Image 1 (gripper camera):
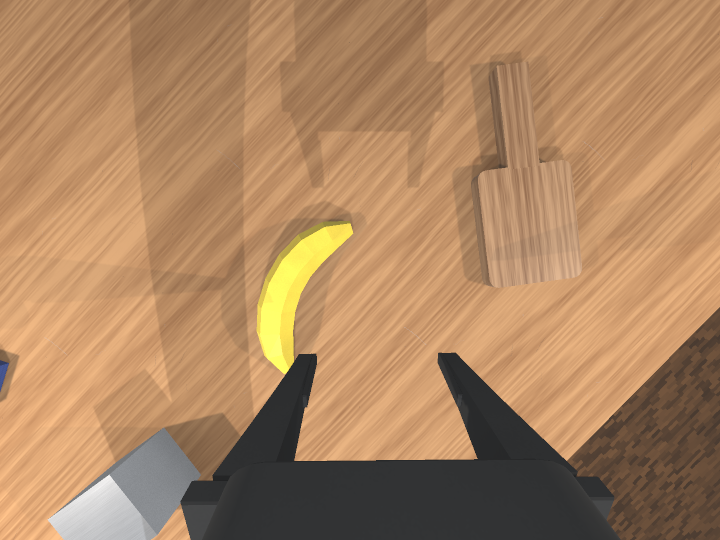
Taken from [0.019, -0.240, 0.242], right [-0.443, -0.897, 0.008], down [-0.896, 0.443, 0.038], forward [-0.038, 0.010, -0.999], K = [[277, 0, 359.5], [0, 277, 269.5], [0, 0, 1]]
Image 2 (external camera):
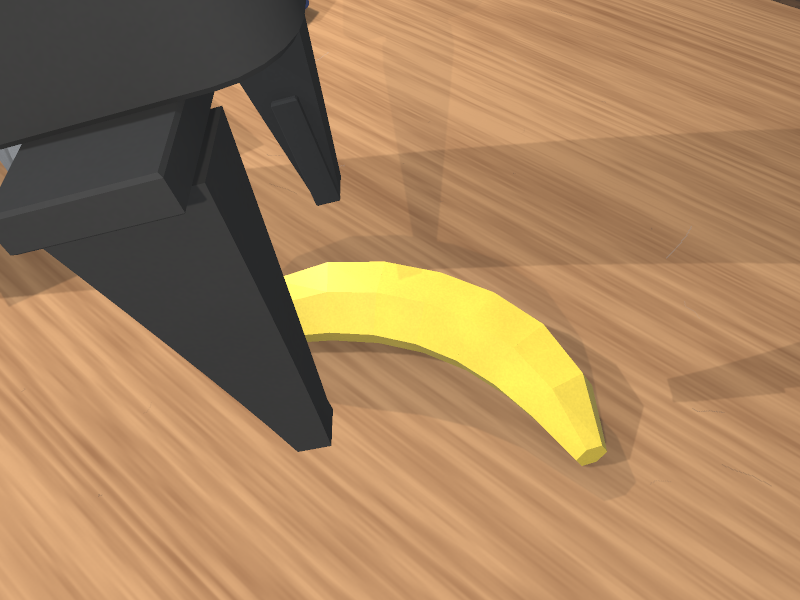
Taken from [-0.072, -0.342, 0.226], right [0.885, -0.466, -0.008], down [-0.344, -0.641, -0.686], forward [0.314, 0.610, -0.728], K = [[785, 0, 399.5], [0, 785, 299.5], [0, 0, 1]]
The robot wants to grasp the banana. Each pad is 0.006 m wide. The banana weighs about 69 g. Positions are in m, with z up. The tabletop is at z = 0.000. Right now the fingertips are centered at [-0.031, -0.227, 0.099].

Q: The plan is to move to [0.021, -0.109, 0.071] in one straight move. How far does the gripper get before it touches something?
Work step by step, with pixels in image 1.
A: Path of the gripper's tip: [377, 357] to [168, 350]
Height above the table: 0.099 m to 0.071 m
Nothing is in the way.
Answer: All the way
